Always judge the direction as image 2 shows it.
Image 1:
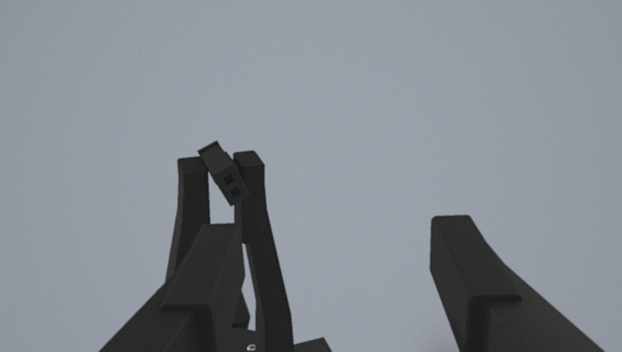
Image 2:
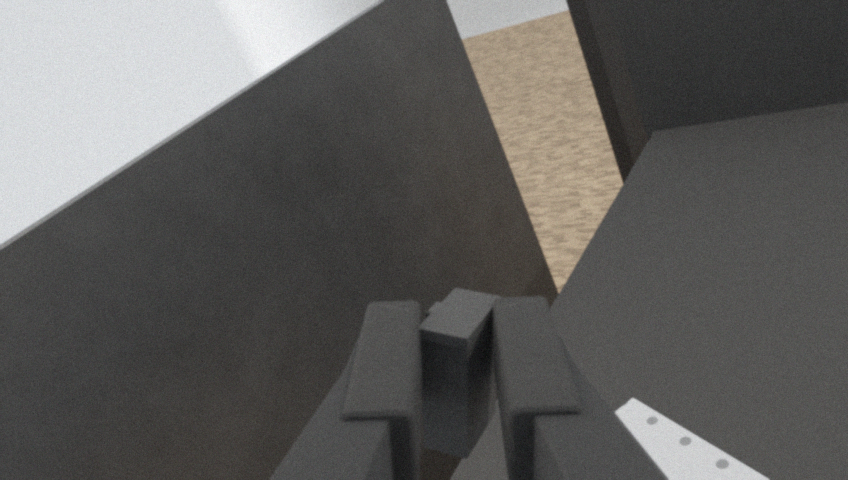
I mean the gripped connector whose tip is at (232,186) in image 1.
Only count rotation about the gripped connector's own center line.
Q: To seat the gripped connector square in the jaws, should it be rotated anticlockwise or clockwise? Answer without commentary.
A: anticlockwise
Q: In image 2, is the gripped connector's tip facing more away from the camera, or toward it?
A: away
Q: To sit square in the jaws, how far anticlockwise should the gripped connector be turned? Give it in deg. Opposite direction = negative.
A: +24
